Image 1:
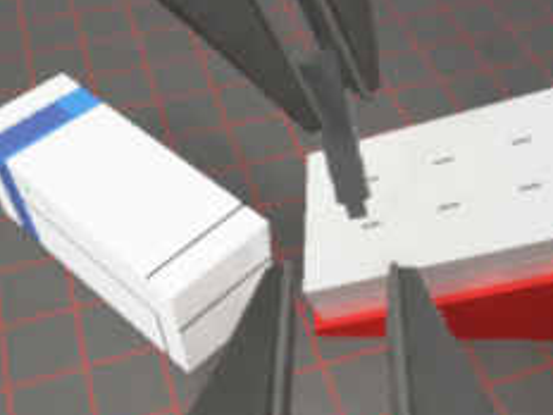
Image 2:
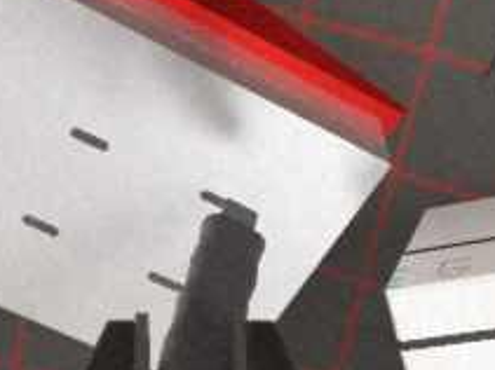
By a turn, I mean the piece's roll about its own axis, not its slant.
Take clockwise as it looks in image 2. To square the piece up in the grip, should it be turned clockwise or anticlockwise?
Anticlockwise
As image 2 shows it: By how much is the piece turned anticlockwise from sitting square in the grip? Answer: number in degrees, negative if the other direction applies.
-25
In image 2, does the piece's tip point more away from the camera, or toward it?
Away
